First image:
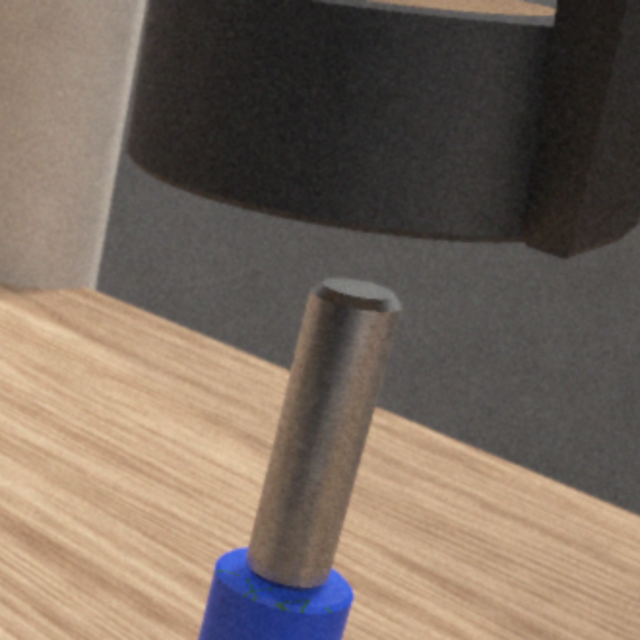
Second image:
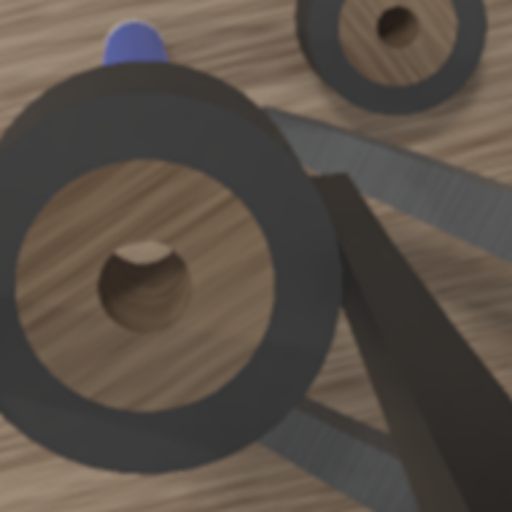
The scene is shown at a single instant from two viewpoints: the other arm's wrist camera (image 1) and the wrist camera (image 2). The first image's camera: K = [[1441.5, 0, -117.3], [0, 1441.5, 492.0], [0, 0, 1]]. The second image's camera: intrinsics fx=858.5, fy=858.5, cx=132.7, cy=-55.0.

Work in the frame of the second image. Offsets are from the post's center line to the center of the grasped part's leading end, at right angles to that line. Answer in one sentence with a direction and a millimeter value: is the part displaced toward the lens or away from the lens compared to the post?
It is displaced 5 mm away from the lens.
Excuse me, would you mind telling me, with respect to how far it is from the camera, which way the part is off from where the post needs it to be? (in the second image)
Too far from the camera
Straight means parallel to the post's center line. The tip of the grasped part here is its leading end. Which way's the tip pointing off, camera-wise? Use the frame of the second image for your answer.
Toward the camera.
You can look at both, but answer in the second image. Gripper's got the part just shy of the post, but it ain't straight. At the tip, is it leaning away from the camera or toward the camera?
Toward
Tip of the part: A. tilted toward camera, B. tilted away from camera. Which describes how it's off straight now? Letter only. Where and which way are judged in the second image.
A
